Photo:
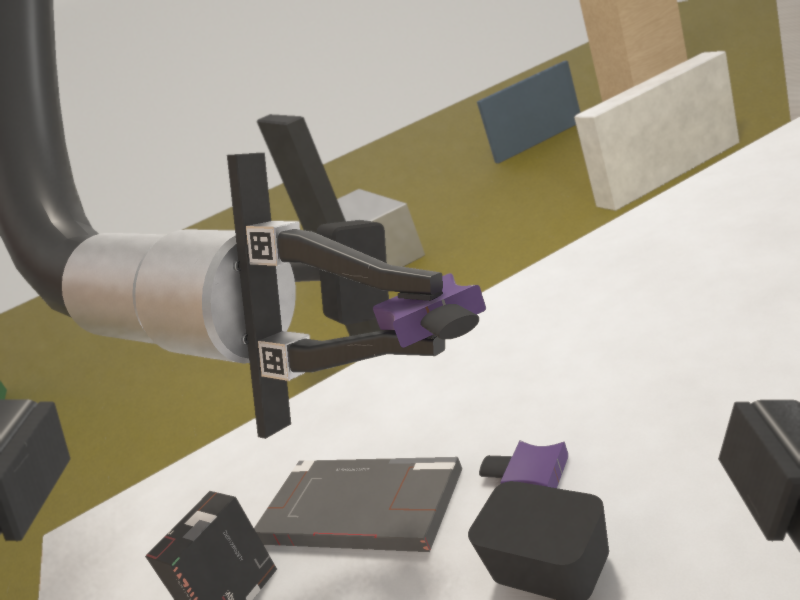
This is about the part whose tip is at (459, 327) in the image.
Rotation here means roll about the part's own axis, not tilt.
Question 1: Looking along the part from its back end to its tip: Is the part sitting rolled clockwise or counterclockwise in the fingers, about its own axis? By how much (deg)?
Clockwise, 16°
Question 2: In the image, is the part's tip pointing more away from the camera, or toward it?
Toward
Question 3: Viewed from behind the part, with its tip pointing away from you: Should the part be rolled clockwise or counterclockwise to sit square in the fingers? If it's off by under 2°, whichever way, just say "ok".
Counterclockwise
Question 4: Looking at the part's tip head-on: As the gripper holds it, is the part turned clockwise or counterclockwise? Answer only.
Counterclockwise
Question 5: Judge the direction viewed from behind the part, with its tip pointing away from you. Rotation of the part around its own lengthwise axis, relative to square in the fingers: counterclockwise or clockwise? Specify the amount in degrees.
Clockwise, 16°
